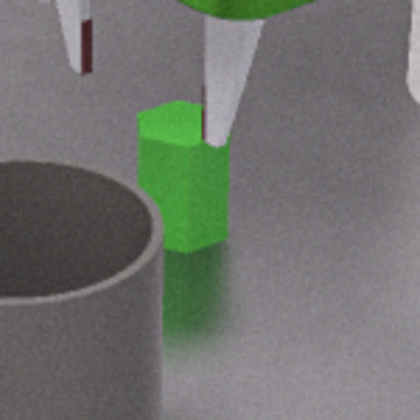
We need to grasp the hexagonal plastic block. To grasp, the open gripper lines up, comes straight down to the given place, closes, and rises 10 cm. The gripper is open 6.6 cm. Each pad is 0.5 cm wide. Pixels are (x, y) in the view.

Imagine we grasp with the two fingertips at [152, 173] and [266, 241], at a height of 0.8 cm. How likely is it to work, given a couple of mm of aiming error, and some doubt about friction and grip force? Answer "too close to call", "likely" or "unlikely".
too close to call
